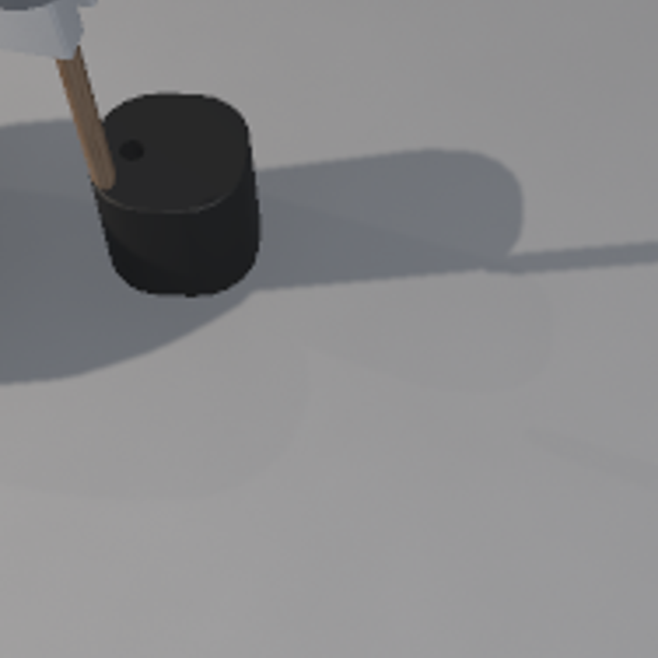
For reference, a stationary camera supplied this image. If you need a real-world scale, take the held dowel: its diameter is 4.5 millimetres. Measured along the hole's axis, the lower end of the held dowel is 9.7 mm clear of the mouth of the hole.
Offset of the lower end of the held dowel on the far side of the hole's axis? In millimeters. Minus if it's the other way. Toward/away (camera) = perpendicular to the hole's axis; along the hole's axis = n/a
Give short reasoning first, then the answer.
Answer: Tip at [105, 183], hole at [132, 150]
Gap along the axis ≈ 9.7 mm
Pushed straight in, it lands at [113, 214]
Its miss has a component of 58.4 px closer to the camera
Scale that way ≈ 4.24 px/mm
Offset = 58.4 / 4.24 = 13.8 mm
Answer: -13.8
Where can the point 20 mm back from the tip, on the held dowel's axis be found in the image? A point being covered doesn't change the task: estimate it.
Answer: [86, 116]
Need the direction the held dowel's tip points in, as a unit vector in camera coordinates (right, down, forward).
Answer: [0.09, 0.56, 0.82]
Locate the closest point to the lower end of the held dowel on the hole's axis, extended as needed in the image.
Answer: [125, 118]
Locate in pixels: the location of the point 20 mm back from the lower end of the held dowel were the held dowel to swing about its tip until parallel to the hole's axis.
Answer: [89, 113]
